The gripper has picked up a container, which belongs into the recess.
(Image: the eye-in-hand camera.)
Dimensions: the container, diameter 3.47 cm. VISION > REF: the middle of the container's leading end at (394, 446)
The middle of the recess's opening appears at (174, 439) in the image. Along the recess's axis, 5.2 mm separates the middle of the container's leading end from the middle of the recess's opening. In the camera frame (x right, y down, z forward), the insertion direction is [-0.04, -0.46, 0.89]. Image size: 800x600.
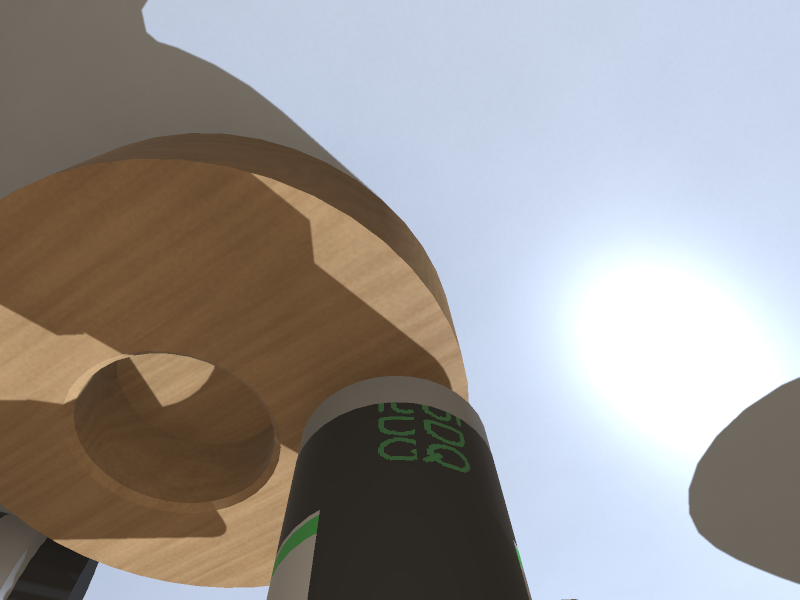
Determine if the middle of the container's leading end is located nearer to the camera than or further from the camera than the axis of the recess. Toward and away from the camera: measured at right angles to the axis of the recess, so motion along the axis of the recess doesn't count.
nearer
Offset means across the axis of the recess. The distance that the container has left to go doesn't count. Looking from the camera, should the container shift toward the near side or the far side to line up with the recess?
Far side
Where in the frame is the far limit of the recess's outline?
(166, 506)
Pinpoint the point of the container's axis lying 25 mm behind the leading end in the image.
(397, 567)
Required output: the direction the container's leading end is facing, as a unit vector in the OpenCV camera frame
[-0.03, -0.44, 0.90]
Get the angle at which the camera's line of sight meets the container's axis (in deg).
42 deg
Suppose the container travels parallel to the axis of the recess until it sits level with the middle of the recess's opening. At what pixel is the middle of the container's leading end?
(393, 427)
